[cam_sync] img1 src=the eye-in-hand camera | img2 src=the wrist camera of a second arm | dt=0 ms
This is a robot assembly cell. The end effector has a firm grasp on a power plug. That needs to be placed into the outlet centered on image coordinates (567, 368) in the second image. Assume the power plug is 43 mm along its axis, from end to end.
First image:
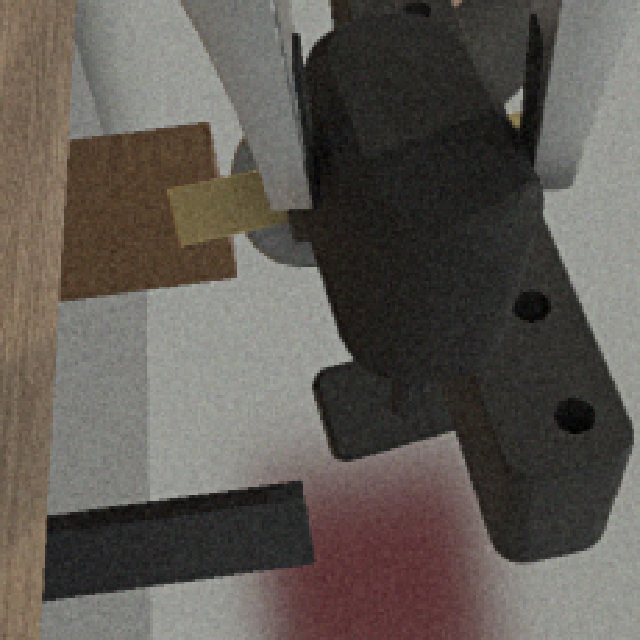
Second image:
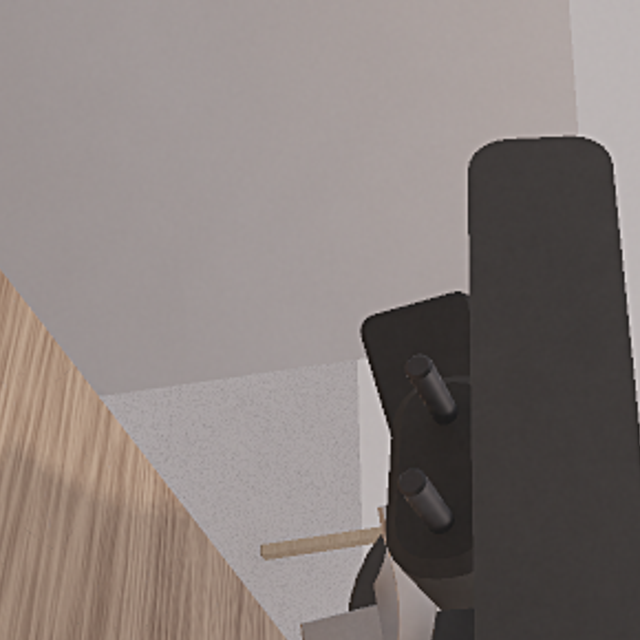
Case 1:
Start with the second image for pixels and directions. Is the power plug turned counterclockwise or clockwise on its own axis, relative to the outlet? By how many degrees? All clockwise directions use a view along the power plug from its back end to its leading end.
2 degrees counterclockwise

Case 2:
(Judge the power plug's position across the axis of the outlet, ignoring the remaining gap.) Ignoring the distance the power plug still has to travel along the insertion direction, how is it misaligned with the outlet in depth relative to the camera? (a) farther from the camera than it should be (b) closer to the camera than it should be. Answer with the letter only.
b

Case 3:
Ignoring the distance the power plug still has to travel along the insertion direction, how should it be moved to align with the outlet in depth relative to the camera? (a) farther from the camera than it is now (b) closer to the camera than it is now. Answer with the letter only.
a

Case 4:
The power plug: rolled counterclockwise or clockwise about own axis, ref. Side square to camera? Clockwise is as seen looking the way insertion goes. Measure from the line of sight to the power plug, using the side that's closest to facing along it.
Counterclockwise

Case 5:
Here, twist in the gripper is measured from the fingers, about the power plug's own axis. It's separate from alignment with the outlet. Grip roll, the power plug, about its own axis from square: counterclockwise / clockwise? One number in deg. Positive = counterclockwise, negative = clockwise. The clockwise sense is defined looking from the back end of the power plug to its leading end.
+14
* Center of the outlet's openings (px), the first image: (552, 359)
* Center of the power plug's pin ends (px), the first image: (384, 348)
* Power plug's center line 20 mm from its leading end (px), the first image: (399, 256)
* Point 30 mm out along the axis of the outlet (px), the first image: (576, 217)
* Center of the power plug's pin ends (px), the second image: (414, 421)
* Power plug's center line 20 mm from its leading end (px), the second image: (448, 474)
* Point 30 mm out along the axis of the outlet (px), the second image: (570, 457)
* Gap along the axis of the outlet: 4.8 mm
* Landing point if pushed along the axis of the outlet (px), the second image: (409, 406)
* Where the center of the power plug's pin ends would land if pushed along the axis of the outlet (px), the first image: (385, 367)

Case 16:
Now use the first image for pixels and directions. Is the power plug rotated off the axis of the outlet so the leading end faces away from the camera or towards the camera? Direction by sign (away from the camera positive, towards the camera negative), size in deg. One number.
-1

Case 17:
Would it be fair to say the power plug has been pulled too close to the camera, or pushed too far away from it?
pulled

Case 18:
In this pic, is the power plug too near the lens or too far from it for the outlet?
Too near

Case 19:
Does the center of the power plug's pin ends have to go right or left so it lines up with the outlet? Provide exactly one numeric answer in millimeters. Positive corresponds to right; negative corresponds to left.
+23.3

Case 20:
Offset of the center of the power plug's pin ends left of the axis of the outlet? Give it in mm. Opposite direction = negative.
+23.3
